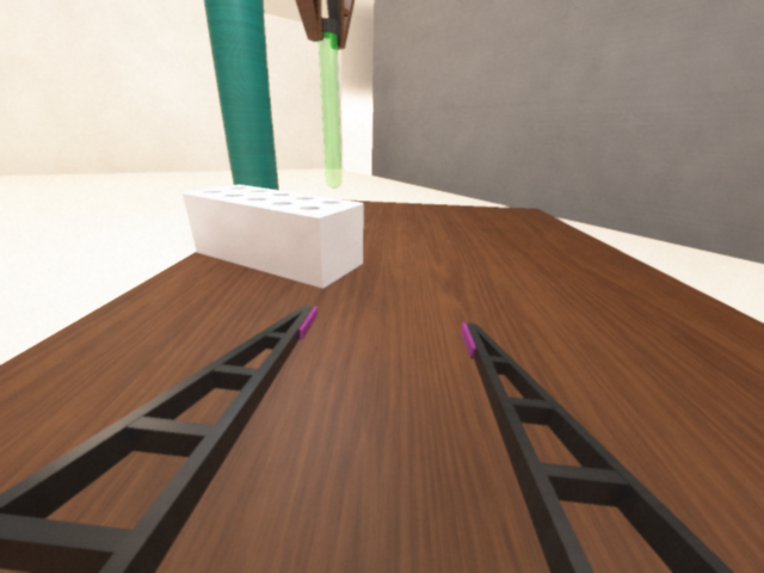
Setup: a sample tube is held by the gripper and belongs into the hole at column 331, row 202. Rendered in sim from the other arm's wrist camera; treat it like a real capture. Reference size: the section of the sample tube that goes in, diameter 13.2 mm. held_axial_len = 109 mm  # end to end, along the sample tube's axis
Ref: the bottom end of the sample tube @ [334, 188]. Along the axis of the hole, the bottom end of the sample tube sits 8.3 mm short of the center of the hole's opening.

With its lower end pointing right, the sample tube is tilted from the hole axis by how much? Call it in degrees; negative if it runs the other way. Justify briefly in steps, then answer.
Lower end at [334, 188]
50 mm back along its center line: [331, 120]
If it were straight, that would be at [332, 120]
The difference has a component of 0.7 px left
At about 1.34 px/mm, that's 0.7 / 1.34 = 0.5 mm
Its top leans asin(0.5 / 50) = 1° that way, so its lower end points right
So: 1
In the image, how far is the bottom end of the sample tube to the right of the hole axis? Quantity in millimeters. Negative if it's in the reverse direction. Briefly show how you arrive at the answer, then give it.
Lower end at [334, 188], hole at [331, 202]
Gap along the axis ≈ 8.3 mm
Pushed straight in, it lands at [334, 198]
Its miss has a component of 3.7 px right
Scale that way ≈ 1.24 px/mm
Offset = 3.7 / 1.24 = 3.0 mm
So: 3.0
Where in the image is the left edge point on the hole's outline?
[320, 202]
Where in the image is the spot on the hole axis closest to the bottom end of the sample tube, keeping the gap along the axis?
[330, 191]
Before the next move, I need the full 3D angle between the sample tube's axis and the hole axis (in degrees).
1
